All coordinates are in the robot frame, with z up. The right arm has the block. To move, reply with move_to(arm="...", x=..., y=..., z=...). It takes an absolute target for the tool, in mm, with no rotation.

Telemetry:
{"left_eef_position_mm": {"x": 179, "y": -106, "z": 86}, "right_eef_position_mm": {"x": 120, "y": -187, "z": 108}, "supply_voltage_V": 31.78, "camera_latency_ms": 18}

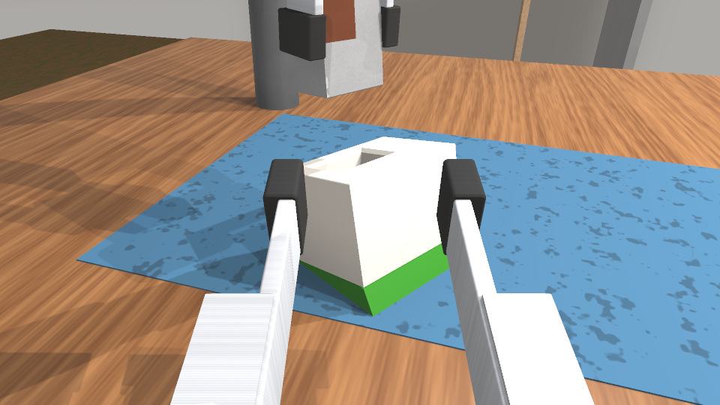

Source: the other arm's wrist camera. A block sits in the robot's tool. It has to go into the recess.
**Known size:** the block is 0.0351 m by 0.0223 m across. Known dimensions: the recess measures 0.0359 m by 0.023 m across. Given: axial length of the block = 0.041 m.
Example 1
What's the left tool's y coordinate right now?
-106
